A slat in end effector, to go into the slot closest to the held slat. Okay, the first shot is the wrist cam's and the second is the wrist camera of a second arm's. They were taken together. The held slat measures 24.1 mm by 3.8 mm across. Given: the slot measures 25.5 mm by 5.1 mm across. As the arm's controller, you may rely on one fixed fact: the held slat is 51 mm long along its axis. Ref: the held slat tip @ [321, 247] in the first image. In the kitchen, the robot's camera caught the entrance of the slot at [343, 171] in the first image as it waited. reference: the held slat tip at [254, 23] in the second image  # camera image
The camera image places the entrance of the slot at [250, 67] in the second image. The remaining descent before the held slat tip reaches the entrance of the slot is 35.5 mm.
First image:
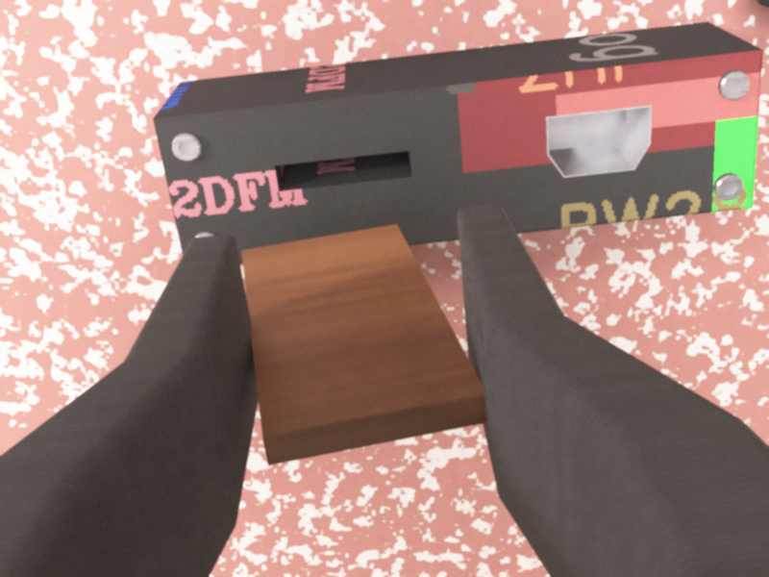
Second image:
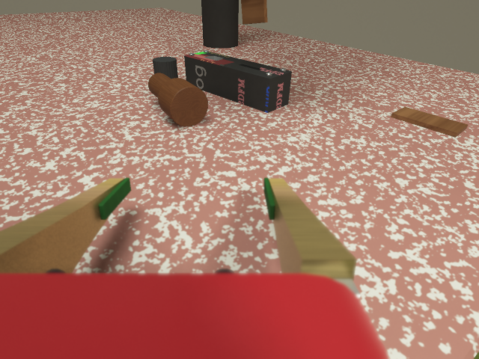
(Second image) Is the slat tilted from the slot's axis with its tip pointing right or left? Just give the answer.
Right
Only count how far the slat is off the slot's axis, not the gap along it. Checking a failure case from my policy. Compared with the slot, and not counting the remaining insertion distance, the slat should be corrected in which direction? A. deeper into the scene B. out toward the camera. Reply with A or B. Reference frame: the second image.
A
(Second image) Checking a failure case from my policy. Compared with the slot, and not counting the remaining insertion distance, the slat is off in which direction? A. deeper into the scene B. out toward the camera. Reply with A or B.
B
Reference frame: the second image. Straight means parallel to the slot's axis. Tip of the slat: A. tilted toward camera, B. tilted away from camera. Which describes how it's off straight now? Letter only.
A
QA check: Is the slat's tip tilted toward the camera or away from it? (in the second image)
The tip is tilted 6° toward the camera.
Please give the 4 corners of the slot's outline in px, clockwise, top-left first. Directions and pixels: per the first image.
[274, 165], [409, 150], [412, 176], [278, 191]
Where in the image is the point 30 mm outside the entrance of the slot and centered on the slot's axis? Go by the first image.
[341, 230]
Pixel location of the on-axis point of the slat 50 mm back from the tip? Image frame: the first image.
[377, 426]
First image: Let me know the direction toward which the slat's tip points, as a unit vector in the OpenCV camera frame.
[-0.18, -0.42, 0.89]
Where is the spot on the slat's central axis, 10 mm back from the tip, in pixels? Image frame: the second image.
[254, 9]
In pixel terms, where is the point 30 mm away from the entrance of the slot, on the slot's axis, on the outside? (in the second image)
[251, 30]
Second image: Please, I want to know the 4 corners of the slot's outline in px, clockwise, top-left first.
[238, 64], [242, 64], [263, 69], [259, 70]
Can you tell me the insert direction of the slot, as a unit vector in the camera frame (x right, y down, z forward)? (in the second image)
[-0.02, 0.83, 0.56]
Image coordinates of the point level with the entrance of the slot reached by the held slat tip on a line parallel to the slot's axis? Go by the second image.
[253, 67]
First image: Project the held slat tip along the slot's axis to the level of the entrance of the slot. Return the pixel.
[327, 174]
